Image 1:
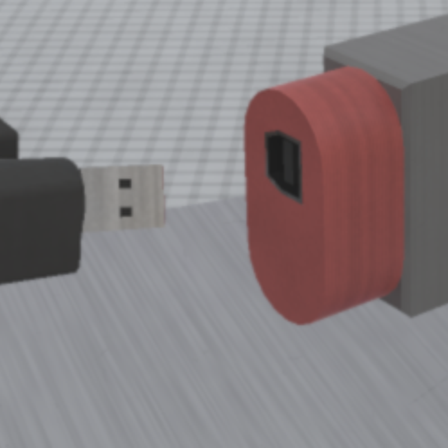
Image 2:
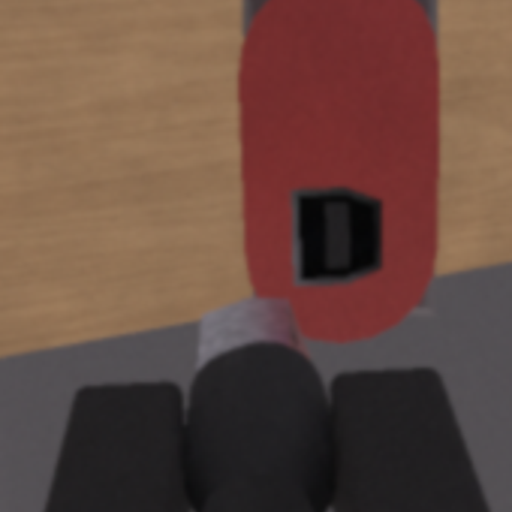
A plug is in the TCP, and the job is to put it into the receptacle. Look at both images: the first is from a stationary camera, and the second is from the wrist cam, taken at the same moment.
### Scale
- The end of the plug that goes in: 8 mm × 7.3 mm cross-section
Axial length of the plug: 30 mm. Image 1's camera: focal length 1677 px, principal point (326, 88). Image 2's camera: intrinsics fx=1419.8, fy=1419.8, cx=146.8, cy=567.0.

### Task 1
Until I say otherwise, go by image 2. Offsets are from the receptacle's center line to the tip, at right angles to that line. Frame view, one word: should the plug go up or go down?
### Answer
up

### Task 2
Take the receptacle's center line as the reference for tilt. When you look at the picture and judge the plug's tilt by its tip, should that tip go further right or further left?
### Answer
The tip should go further right.

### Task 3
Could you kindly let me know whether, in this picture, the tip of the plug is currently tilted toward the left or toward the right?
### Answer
The tip is tilted toward the left.

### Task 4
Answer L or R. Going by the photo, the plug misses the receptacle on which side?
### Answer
L

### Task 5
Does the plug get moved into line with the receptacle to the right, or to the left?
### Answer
right

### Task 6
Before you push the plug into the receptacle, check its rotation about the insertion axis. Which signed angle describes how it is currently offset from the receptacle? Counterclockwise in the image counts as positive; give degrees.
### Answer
+18°

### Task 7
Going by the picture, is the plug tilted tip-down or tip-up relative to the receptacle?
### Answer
tip-up

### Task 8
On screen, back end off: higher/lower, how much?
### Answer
Lower, 11°

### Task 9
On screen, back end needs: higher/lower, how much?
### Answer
Higher, 11°
